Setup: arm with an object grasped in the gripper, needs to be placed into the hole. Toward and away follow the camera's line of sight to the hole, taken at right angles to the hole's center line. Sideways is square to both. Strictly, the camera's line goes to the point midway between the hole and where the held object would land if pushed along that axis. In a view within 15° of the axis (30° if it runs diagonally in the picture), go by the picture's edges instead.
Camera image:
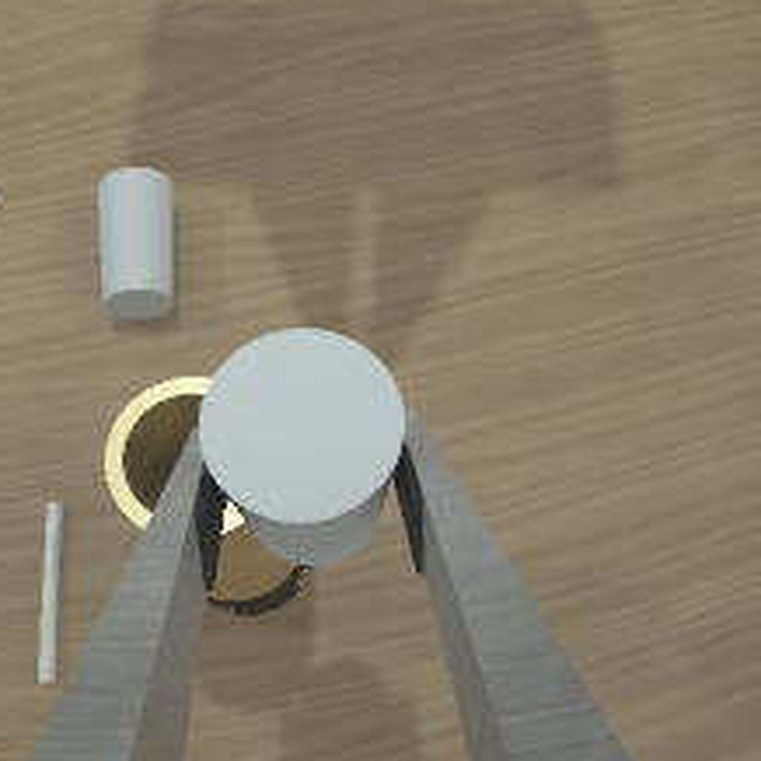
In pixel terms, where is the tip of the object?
x=313, y=501
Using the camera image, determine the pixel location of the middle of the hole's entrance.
x=189, y=457
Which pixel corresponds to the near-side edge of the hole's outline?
x=212, y=518
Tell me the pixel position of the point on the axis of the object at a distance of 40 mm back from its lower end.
x=302, y=429
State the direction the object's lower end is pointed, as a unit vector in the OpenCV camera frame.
[0.09, 0.53, 0.84]
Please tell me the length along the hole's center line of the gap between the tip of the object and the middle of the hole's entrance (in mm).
7 mm
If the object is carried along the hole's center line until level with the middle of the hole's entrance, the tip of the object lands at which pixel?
x=315, y=511
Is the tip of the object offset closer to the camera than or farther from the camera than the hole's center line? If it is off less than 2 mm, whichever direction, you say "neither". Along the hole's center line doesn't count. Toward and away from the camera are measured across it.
closer
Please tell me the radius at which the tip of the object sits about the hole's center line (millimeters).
24 mm
